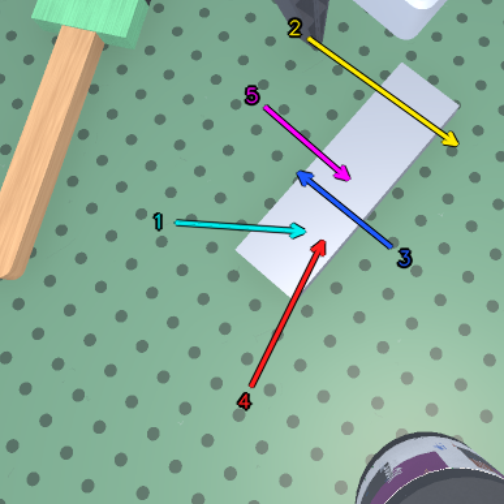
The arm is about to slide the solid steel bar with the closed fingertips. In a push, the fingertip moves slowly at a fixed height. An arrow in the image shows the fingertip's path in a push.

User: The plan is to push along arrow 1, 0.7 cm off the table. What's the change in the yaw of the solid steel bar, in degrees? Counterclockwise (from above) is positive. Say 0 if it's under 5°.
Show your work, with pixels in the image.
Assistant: The push goes from (176, 222) to (302, 231).
In the image, it goes mostly right.
The center of mass is at (350, 179).
The push's line passes below the center of mass.
Pushing right, below the center of mass, turns it counterclockwise.
Answer: 19
